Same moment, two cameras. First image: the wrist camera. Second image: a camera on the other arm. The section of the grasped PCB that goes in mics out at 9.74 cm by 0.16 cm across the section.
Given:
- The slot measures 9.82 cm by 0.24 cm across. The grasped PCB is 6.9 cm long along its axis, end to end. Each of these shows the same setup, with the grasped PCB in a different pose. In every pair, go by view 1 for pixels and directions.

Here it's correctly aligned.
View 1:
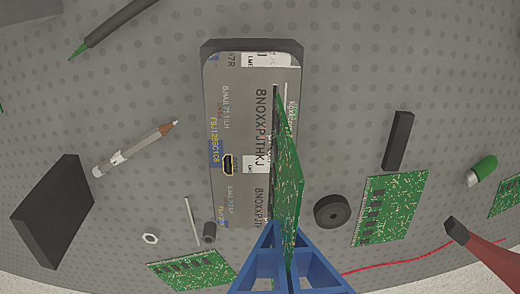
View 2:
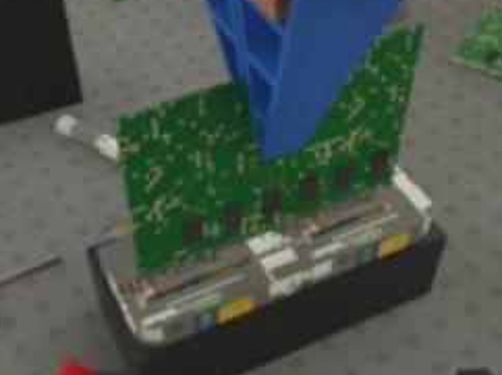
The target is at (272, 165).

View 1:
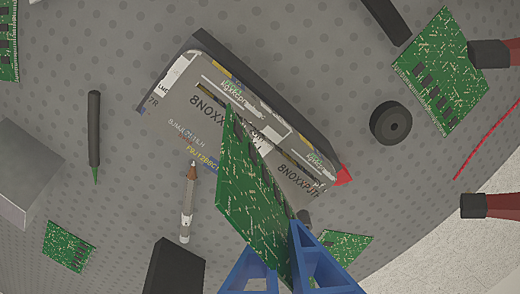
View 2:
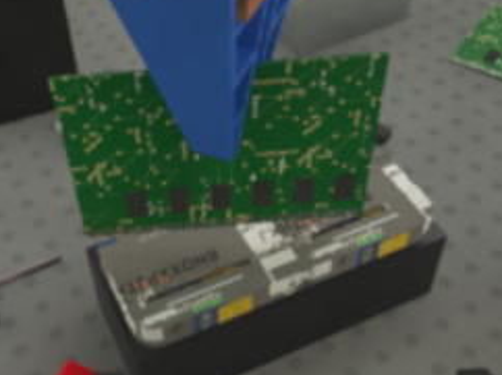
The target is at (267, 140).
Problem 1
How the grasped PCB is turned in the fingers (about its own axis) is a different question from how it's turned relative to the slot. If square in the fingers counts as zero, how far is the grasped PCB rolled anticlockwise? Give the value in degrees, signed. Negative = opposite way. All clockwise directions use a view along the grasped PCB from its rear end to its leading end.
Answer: 27

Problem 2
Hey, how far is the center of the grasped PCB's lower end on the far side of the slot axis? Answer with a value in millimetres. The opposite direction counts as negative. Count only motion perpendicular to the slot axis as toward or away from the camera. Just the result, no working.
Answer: 16.7

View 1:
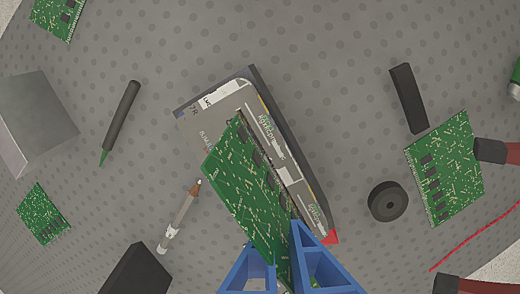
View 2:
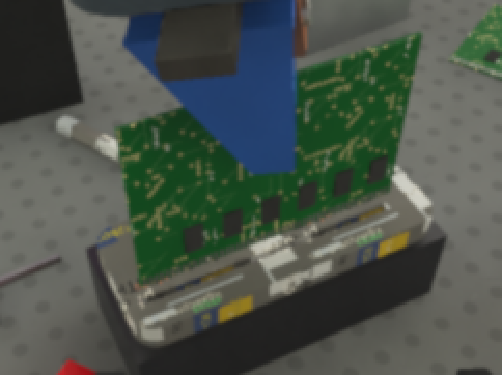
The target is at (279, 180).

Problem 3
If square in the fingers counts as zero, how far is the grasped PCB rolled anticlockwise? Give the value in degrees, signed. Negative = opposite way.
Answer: 30

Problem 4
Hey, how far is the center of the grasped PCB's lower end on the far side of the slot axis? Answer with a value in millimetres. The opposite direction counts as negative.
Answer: 0.2

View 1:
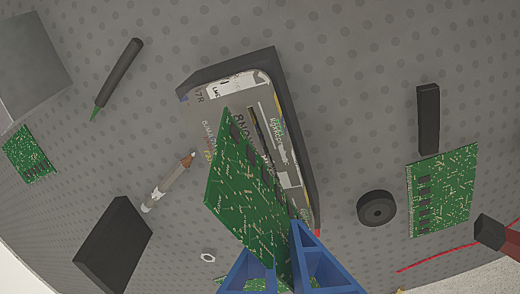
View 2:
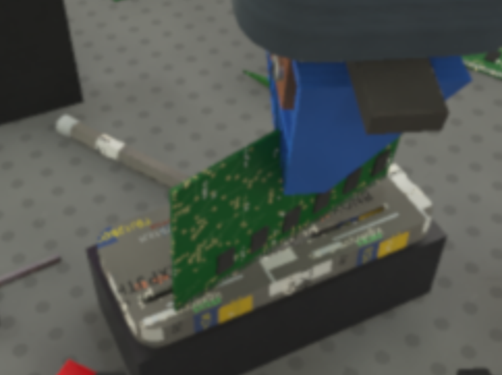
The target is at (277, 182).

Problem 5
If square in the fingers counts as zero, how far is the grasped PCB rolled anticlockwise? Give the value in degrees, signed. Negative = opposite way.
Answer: 31

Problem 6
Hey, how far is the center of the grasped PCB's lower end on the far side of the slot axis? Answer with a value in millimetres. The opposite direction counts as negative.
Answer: -6.1

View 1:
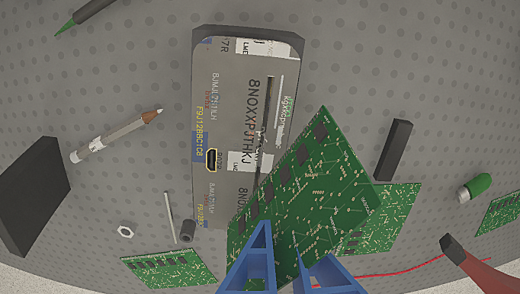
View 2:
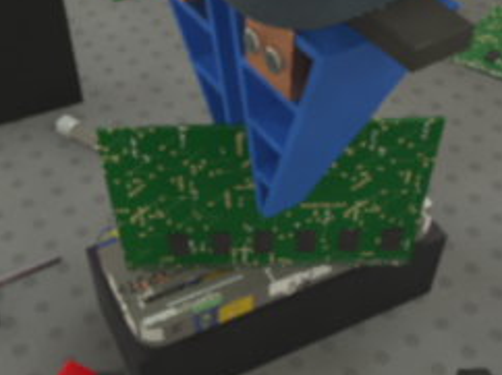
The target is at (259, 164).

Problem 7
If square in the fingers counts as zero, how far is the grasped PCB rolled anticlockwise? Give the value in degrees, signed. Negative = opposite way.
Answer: -31

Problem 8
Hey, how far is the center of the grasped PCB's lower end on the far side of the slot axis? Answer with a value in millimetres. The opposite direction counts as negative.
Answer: 6.2

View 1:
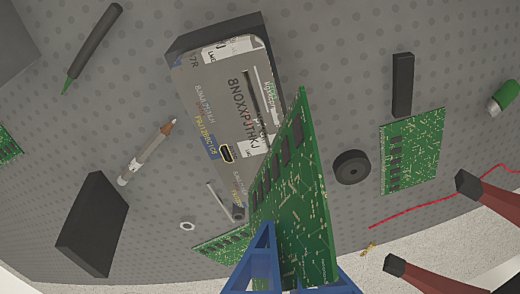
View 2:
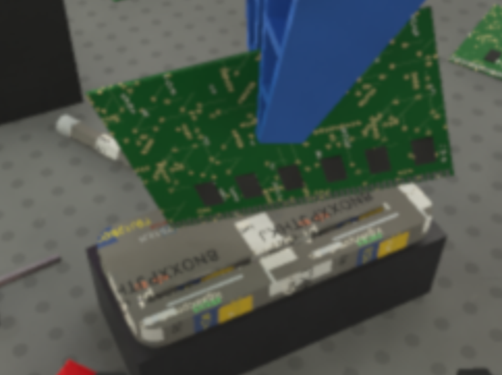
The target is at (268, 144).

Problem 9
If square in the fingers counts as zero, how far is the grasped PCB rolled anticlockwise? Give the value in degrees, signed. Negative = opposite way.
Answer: -12

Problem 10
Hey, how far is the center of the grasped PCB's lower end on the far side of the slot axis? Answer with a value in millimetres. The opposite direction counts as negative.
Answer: -12.1
